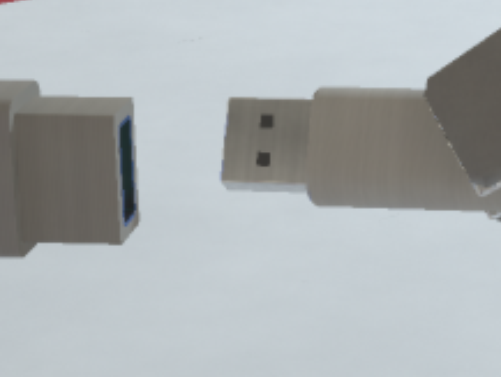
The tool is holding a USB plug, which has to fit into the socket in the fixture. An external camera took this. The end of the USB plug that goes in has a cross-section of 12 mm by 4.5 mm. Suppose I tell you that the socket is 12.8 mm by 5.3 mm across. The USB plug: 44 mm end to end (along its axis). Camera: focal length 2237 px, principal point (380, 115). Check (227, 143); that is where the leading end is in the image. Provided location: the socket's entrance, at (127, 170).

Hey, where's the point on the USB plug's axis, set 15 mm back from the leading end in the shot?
(336, 146)
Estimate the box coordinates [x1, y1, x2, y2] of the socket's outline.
[119, 117, 134, 224]
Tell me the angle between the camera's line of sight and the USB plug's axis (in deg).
76.2
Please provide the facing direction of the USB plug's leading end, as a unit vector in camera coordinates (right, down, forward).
[-0.98, -0.02, 0.17]
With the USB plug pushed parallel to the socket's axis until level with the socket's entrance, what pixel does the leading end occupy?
(157, 142)
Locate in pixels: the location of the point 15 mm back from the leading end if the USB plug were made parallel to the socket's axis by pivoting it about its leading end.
(337, 145)
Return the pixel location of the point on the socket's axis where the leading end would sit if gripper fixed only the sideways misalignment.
(200, 172)
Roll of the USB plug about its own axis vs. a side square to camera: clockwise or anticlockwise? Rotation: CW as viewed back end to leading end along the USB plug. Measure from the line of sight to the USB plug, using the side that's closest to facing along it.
clockwise
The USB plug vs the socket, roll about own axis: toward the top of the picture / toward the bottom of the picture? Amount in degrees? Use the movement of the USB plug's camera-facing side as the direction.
32.7° up
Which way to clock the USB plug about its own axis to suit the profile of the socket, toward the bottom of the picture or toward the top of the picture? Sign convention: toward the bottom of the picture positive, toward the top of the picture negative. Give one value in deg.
32.7
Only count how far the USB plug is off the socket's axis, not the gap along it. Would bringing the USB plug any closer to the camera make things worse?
No
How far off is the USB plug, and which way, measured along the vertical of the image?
4 mm toward the top
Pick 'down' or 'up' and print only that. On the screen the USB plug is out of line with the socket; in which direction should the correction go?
down
